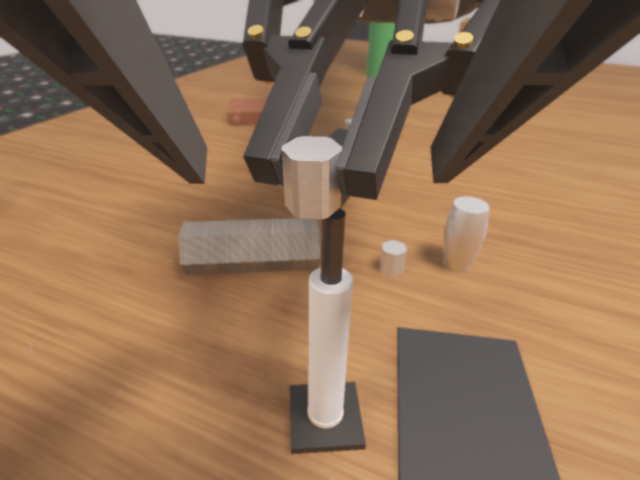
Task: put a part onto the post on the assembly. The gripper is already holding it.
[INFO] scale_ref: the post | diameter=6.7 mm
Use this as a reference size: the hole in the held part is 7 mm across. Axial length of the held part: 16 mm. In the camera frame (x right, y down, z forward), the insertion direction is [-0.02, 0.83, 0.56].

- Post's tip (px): (333, 213)
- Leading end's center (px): (312, 205)
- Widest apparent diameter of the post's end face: 24 px
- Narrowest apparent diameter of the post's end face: 12 px
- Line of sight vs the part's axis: 57 deg
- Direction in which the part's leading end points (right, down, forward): [0.01, 0.79, 0.61]
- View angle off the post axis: 60 deg
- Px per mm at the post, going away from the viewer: 1.8
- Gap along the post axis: 4.9 mm
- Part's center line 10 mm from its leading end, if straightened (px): (313, 169)
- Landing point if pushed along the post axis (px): (312, 221)
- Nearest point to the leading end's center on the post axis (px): (334, 197)
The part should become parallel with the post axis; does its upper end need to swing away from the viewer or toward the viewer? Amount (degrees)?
3 deg away
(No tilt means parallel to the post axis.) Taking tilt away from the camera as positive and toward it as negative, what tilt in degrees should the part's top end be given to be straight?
+3°
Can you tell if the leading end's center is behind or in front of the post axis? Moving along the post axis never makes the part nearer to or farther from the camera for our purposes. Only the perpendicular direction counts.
In front
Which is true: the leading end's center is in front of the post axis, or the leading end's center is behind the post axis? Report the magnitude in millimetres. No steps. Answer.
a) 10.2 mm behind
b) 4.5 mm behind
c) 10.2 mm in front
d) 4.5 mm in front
d
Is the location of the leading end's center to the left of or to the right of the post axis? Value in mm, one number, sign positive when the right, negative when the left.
-5.6
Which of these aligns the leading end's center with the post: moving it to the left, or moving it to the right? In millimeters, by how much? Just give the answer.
5.6 mm right
